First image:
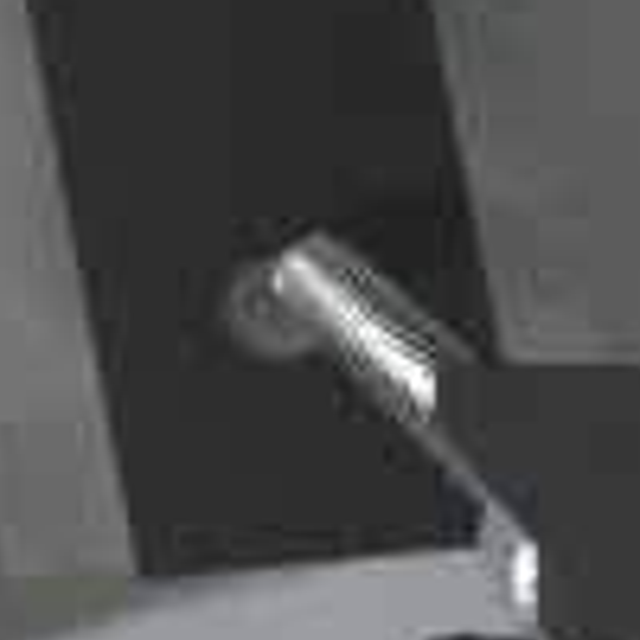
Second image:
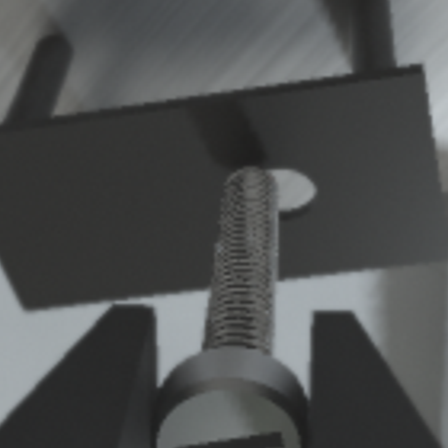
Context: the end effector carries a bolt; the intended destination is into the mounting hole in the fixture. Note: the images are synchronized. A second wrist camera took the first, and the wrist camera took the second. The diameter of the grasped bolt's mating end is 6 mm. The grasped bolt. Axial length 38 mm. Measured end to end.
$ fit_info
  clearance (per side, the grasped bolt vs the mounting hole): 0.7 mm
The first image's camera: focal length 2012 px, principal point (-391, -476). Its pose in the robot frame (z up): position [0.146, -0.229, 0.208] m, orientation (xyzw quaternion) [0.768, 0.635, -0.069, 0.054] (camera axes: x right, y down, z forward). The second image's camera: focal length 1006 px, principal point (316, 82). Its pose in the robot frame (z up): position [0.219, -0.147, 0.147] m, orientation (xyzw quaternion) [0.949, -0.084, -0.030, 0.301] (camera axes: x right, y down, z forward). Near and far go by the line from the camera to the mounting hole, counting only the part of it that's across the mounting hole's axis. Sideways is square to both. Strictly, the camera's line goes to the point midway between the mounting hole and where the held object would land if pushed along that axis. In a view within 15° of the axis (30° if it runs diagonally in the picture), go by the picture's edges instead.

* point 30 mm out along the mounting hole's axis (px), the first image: (368, 523)
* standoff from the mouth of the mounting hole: 2 mm
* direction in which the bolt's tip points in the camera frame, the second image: [-0.02, -0.38, 0.92]
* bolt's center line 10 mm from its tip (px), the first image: (382, 337)
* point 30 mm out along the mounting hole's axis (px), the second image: (269, 433)
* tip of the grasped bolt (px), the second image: (252, 190)
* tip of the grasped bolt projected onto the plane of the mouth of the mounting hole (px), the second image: (253, 180)
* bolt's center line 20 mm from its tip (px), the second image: (242, 299)
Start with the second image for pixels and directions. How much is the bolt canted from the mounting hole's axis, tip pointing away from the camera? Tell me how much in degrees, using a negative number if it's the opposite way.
+13.0
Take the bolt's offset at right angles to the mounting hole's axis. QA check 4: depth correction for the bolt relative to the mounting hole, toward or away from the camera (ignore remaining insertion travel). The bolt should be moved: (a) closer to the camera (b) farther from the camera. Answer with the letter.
b
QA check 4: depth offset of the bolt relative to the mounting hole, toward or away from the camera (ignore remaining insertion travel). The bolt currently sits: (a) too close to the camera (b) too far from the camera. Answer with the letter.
a
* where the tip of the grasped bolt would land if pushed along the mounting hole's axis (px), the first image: (314, 266)
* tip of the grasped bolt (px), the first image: (318, 275)
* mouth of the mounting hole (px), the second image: (282, 195)
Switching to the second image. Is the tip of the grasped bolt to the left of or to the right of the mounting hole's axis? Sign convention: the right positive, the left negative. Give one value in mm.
-3
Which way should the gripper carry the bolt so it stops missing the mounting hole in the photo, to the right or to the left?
It should carry it to the right.
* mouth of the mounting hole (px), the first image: (282, 310)
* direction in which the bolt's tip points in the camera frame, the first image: [-0.05, -0.02, 1.00]
